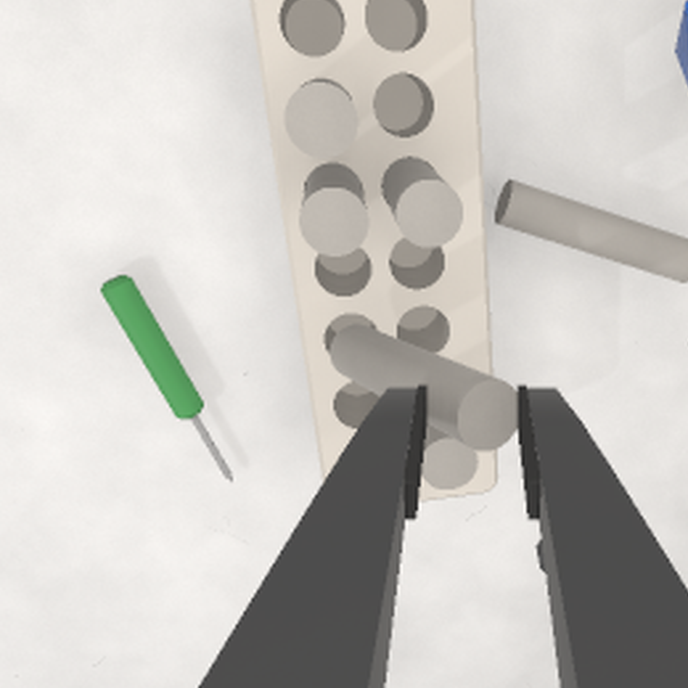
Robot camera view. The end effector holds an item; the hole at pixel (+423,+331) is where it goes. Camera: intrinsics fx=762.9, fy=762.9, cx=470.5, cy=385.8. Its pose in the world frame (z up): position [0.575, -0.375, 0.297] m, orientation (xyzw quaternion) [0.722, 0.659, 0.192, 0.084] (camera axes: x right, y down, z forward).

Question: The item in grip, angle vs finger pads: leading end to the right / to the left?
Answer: Left

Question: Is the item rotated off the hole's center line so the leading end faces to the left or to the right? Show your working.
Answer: Leading end at (355, 351)
50 mm back along its center line: (426, 385)
If it were straight, that would be at (361, 414)
The difference has a component of 70.0 px to the right
At about 3.79 px/mm, that's 70.0 / 3.79 = 18.5 mm
Its rear end leans asin(18.5 / 50) = 22° that way, so its leading end points to the left
Answer: Left

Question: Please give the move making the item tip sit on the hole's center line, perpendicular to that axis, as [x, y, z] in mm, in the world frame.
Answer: [0.6, 23.5, 0.0]

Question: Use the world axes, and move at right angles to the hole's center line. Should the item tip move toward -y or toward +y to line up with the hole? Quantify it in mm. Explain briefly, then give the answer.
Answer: Move to the right ≈ 23.3 mm, along [-0.11, 0.99, 0.00]
Move away from the viewer ≈ 3.1 mm, along [0.99, 0.11, 0.00]
y: 23.3 × 0.99 + 3.1 × 0.11 = 23.4 mm
Answer: +y, 23.4 mm

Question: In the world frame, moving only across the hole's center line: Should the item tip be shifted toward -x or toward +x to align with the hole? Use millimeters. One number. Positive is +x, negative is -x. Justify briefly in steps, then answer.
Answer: Move to the right ≈ 23.3 mm, along [-0.11, 0.99, 0.00]
Move away from the viewer ≈ 3.1 mm, along [0.99, 0.11, 0.00]
x: 23.3 × -0.11 + 3.1 × 0.99 = 0.5 mm
Answer: 0.5

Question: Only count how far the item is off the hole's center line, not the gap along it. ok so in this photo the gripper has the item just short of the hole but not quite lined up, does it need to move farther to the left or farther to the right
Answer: farther to the right

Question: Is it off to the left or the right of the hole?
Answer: left

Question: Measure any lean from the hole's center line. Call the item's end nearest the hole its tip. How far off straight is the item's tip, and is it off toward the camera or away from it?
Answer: 3°, away from the camera

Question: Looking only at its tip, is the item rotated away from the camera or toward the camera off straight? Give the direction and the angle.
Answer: Away from the camera, 3°

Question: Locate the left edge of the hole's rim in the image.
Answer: (396, 337)

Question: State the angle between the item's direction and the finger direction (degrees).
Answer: 32°

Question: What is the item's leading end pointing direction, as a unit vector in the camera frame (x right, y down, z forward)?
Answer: [-0.51, -0.22, 0.83]

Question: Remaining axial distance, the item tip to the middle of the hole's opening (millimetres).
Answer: Can't tell exactly from this far: about 0 to 22 mm. A closer look would settle it.

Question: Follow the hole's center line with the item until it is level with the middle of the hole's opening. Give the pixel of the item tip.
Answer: (354, 337)
